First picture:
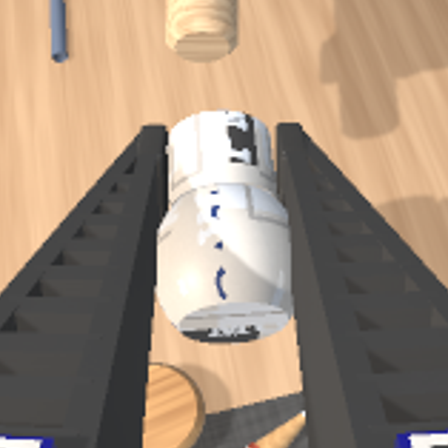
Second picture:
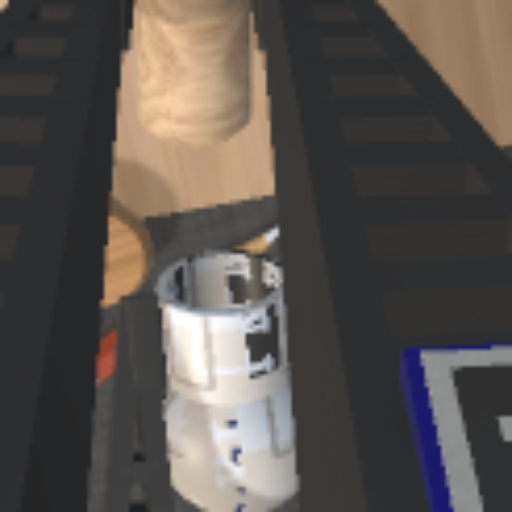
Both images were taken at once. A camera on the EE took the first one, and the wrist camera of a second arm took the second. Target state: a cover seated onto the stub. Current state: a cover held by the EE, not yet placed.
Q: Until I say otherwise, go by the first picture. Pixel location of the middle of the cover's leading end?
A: (218, 140)
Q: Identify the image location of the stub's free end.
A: (202, 47)
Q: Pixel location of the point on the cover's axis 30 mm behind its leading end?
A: (229, 278)
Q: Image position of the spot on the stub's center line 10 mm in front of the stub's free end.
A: (202, 87)
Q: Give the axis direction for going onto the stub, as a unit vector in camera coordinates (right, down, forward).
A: [-0.01, -0.89, 0.46]
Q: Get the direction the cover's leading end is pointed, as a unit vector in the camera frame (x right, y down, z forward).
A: [-0.07, -0.82, 0.57]
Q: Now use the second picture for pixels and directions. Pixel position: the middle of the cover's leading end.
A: (223, 280)
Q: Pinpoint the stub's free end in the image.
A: (195, 126)
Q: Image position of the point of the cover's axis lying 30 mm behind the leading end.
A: (237, 437)
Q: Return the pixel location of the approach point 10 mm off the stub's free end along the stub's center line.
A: (196, 185)
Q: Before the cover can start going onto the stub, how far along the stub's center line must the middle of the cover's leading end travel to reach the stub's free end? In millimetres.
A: 25 mm
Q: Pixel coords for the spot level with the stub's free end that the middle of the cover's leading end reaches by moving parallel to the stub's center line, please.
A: (223, 138)
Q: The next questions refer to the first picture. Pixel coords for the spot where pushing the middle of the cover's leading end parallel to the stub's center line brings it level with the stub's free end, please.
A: (217, 37)
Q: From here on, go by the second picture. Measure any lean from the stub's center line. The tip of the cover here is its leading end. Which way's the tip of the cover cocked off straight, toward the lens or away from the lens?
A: Away
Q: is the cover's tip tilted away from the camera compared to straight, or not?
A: yes
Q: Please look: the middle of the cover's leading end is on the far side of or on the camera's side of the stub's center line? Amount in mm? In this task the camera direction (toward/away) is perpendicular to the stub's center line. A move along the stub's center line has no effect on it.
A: camera's side, 3 mm
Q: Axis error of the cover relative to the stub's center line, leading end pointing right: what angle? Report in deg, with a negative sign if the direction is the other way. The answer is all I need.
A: -4.3
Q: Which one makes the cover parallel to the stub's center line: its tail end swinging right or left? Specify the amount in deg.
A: left, 4.3°
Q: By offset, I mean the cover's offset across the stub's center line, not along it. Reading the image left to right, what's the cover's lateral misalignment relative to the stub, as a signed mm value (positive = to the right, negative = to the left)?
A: +4 mm
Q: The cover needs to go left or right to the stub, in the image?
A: Left
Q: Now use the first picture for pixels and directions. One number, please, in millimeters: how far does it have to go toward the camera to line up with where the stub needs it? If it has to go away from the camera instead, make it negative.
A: -4 mm
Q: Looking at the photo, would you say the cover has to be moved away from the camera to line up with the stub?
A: Yes
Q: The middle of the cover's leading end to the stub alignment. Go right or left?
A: left
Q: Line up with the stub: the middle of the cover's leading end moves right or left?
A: left
